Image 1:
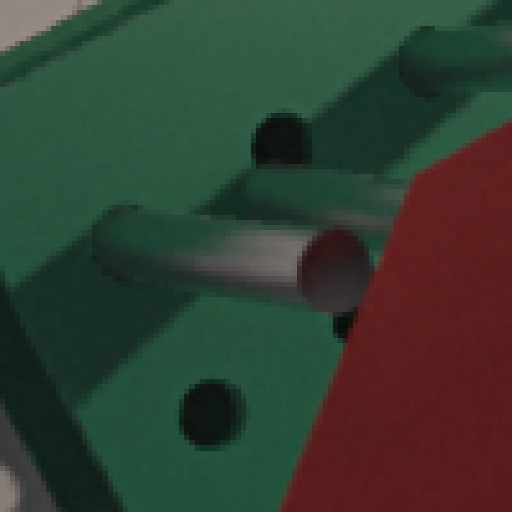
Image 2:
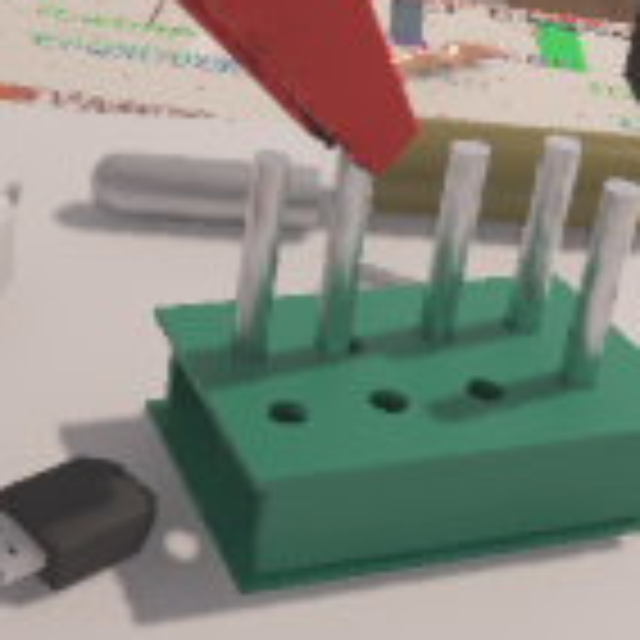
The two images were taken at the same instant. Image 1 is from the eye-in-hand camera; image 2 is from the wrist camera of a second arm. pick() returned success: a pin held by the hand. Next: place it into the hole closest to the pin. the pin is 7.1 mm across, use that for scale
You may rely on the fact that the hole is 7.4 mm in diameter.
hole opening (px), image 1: (284, 149)
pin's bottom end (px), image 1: (274, 195)
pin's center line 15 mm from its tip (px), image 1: (345, 208)
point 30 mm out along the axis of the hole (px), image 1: (443, 152)
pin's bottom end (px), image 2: (331, 344)
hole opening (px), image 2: (343, 342)
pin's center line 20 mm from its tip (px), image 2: (343, 256)
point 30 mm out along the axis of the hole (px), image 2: (365, 207)
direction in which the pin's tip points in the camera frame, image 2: [-0.05, 0.88, 0.47]
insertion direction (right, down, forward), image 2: [-0.09, 0.90, 0.43]
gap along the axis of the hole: 0.20 cm
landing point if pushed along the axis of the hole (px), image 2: (330, 352)
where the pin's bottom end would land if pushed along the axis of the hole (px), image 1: (265, 194)
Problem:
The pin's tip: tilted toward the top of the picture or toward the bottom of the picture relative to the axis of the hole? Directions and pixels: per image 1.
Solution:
up
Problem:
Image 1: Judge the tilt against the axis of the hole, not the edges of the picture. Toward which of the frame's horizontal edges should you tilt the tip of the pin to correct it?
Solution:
Toward the bottom edge
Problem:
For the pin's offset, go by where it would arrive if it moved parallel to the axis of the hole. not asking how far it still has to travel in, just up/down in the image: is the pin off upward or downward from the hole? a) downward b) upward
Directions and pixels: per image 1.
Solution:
a
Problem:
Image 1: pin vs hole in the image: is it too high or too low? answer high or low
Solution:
low
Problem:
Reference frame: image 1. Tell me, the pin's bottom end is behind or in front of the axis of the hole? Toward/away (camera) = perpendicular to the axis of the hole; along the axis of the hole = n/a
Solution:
in front
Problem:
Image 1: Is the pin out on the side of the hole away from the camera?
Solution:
No
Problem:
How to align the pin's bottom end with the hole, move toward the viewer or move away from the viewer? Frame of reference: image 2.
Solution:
away
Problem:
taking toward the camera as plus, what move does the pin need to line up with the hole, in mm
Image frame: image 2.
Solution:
-4.8 mm
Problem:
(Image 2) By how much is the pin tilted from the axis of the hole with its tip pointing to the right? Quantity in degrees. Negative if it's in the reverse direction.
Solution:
1
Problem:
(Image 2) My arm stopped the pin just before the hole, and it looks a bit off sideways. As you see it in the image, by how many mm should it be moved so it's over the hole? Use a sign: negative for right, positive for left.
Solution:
-2.2 mm
